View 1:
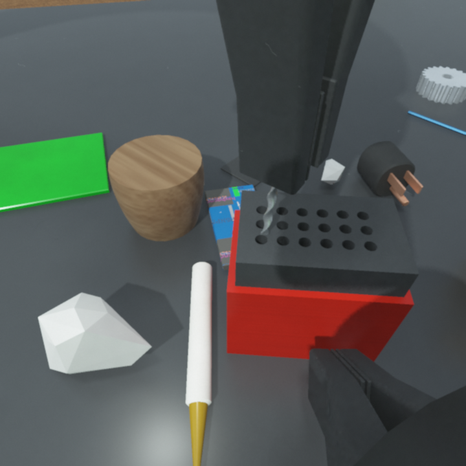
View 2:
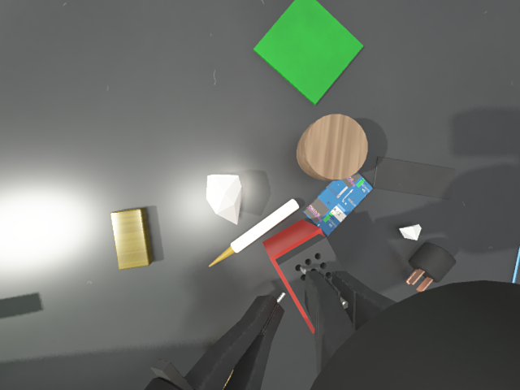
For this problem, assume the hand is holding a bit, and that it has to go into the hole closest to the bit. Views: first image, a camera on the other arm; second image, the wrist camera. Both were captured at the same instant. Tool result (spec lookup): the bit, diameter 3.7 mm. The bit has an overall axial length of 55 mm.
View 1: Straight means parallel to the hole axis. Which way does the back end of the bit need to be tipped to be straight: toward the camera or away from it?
The back end needs to be tipped toward the camera.
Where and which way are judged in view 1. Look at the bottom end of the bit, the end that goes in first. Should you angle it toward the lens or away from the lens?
away
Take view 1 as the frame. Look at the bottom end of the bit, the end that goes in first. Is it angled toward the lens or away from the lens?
toward
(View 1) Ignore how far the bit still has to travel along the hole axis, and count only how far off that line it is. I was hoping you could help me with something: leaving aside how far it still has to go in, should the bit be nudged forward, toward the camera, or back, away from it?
forward
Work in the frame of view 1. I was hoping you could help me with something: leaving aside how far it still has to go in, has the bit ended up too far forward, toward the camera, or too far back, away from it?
back
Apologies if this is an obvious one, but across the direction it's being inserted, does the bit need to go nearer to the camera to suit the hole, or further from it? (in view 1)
nearer
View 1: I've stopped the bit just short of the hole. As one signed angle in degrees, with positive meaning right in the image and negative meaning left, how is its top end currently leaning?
4°
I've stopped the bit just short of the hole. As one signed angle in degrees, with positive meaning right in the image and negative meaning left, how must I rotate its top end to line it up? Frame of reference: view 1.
-4°
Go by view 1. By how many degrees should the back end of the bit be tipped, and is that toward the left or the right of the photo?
4°, toward the left.
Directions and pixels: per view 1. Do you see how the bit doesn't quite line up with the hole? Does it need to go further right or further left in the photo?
It needs to go further left.
